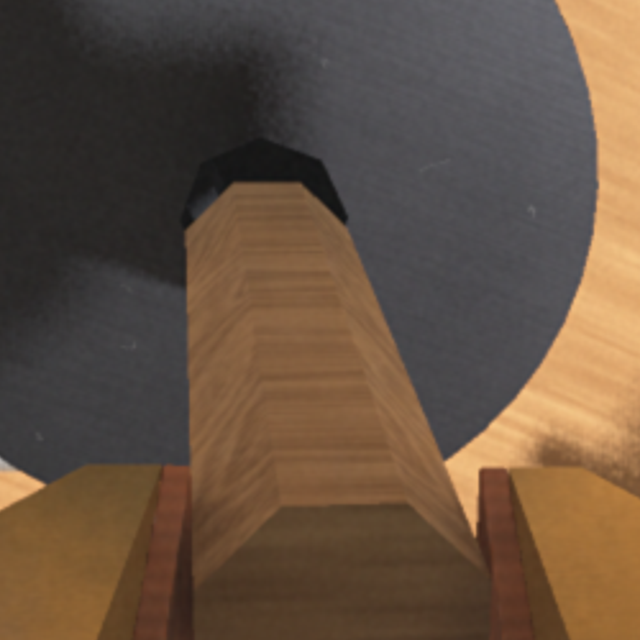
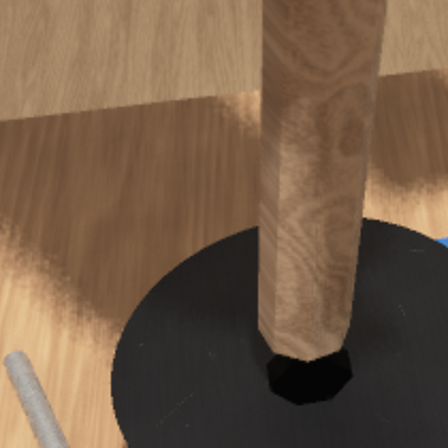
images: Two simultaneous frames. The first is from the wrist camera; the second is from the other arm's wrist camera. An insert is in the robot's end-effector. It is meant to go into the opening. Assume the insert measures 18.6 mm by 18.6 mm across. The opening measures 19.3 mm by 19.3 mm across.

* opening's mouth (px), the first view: [264, 219]
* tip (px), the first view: [267, 262]
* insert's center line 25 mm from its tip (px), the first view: [277, 315]
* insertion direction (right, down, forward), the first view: [-0.01, -0.47, 0.88]
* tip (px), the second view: [304, 326]
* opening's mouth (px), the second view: [309, 370]
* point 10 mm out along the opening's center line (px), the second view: [303, 342]
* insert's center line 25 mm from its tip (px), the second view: [309, 242]
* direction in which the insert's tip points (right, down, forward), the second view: [-0.11, 0.65, 0.76]
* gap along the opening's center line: 15.7 mm
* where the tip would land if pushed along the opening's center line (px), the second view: [312, 372]
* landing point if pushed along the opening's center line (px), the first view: [271, 216]
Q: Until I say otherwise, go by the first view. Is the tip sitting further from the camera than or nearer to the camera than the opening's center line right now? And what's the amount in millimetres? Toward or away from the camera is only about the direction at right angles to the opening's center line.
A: 0.5 mm nearer
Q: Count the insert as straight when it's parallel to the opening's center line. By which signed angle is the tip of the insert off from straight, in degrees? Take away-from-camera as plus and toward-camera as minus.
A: +9°
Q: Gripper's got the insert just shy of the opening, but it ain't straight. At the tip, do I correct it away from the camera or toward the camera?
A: Toward
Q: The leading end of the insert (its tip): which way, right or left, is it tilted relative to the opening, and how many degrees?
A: Left, 4°
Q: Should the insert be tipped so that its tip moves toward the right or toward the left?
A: Its tip should move toward the right.
